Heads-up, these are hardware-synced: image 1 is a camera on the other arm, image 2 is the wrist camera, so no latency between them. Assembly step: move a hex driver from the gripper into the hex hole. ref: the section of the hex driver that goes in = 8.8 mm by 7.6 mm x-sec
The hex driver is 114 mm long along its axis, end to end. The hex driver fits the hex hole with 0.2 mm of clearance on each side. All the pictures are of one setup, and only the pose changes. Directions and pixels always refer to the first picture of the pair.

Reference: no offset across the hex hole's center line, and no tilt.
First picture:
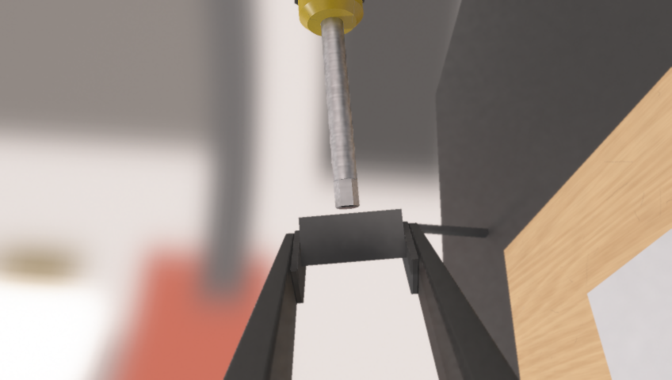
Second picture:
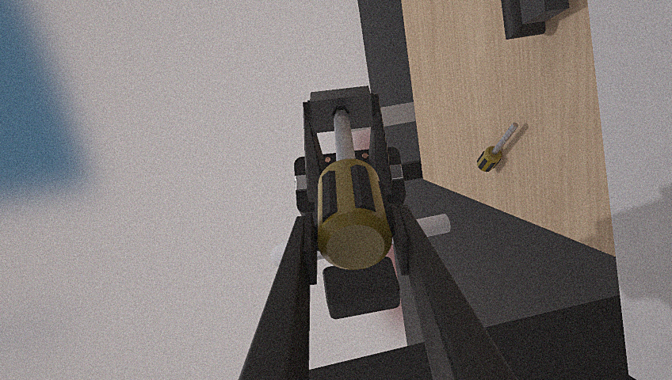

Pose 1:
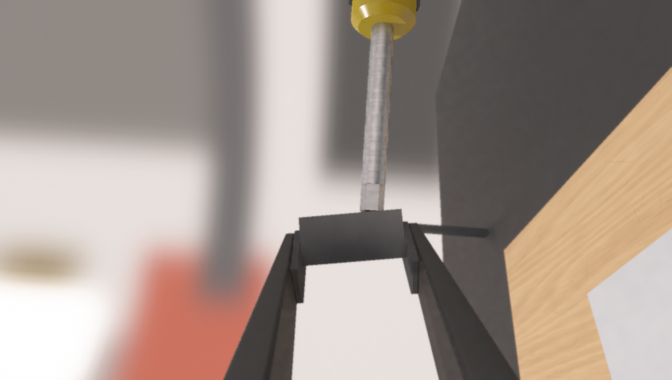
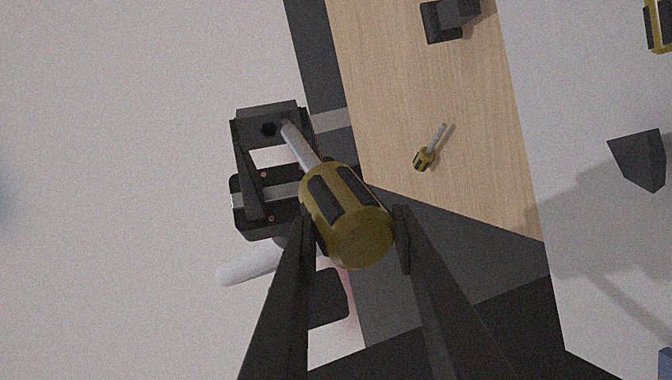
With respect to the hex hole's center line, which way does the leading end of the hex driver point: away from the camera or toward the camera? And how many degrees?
0 deg
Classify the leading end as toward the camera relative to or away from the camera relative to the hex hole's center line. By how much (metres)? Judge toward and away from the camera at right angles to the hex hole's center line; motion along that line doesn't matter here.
Away, 0.0023 m
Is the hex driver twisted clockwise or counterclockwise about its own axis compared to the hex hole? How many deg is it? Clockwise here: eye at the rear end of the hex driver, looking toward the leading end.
Clockwise, 2 deg
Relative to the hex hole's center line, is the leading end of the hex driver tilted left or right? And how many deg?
Left, 9 deg
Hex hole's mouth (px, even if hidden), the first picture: (348, 216)
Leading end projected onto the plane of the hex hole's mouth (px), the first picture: (371, 214)
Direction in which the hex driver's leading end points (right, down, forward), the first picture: [-0.07, 0.99, -0.14]

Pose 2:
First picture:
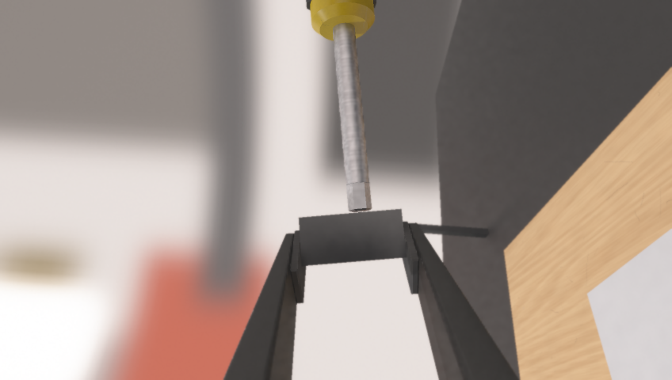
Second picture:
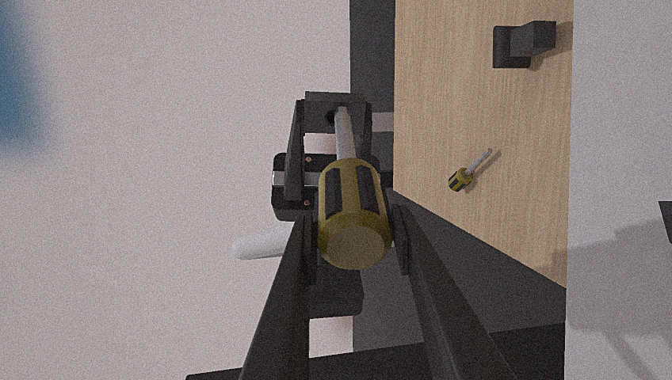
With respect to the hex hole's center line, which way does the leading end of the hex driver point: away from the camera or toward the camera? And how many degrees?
Away, 1 deg
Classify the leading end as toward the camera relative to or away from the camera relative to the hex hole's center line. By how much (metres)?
Away, 0.0041 m
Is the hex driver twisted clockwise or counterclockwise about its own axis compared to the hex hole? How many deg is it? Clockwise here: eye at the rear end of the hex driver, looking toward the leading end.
Counterclockwise, 1 deg
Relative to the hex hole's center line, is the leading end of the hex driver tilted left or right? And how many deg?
0 deg
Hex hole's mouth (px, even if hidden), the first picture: (348, 216)
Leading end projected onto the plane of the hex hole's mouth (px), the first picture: (360, 216)
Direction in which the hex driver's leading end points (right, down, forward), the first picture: [0.08, 0.99, -0.13]

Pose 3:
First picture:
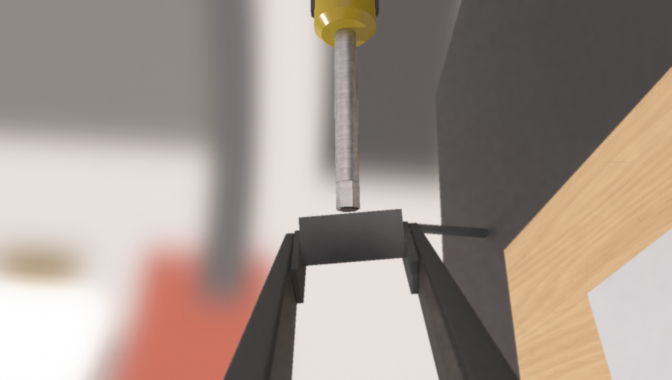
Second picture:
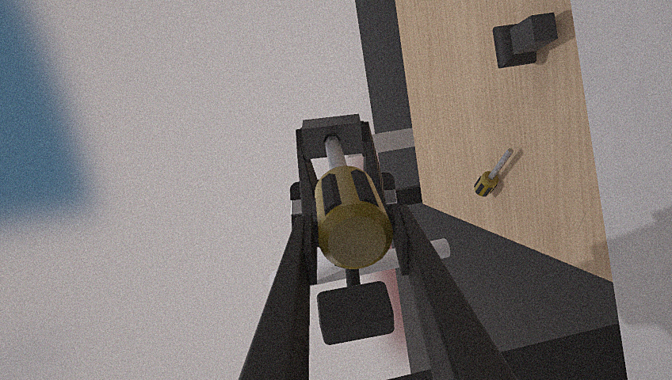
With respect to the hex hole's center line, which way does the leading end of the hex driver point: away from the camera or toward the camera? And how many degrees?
Toward, 5 deg
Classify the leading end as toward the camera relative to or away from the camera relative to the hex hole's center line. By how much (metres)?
Away, 0.0001 m
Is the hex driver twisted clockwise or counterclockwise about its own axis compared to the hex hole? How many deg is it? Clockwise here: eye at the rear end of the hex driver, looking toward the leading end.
Clockwise, 6 deg
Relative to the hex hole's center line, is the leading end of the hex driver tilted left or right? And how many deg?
Left, 4 deg
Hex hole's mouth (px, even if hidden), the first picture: (348, 216)
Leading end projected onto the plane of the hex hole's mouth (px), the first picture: (348, 216)
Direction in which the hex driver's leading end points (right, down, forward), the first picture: [0.01, 0.97, -0.23]
